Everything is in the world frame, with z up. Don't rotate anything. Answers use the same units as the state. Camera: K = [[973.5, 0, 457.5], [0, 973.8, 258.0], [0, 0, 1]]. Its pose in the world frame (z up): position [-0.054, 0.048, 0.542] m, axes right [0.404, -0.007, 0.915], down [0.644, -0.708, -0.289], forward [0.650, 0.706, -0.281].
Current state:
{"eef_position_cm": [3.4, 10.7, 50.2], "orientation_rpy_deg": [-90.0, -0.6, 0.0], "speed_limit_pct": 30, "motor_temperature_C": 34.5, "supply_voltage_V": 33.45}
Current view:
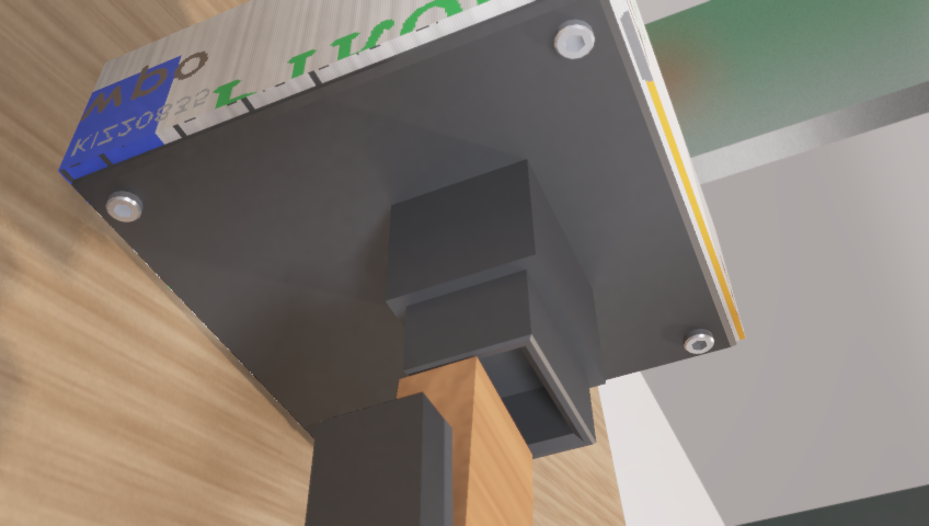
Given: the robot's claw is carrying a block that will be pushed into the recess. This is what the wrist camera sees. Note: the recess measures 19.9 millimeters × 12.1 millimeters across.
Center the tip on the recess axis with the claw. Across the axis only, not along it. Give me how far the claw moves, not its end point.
[0.3, 0.0, 0.4]
